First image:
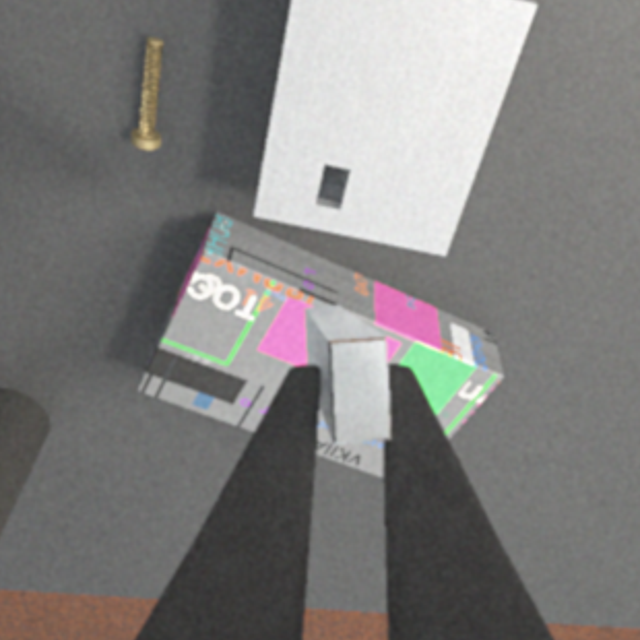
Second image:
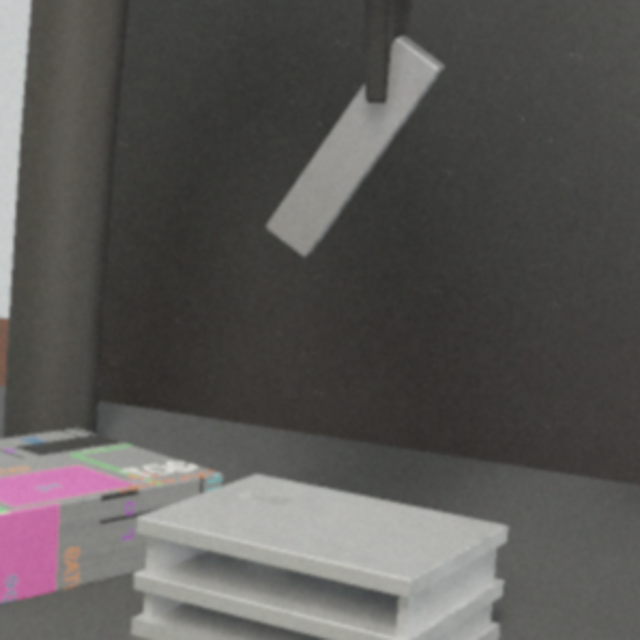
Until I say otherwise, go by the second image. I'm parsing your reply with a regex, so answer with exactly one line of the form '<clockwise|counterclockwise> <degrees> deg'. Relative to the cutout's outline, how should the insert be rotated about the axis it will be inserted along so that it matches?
clockwise 13.9 deg

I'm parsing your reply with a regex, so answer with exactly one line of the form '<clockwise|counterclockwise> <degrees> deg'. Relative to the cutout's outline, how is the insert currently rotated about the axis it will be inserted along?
counterclockwise 13.9 deg

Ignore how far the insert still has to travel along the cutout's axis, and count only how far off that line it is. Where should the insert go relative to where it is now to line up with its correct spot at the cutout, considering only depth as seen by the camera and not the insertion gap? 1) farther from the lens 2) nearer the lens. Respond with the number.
1

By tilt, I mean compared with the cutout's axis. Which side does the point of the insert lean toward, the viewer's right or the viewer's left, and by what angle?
The viewer's left, 29.2°

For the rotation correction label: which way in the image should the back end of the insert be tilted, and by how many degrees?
Left, 29.2°

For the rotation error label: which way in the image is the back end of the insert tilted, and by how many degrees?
Right, 29.2°

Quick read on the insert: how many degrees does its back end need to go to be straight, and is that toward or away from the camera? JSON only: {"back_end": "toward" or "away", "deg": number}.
{"back_end": "away", "deg": 18.3}

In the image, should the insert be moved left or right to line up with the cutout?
Left

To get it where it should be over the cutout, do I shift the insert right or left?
left
